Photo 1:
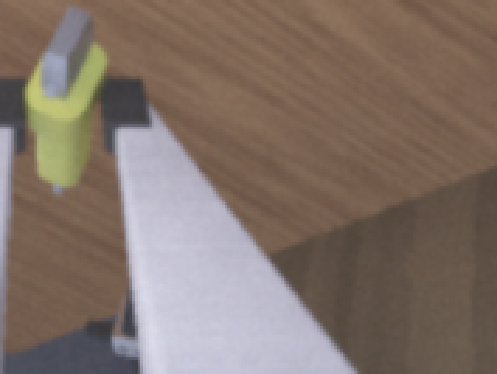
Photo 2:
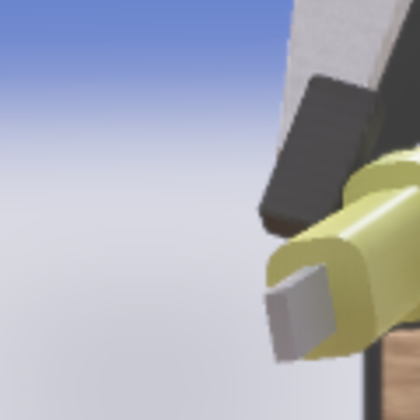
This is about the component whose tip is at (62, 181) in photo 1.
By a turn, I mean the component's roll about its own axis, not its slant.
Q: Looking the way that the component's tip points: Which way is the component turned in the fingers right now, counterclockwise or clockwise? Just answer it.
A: clockwise
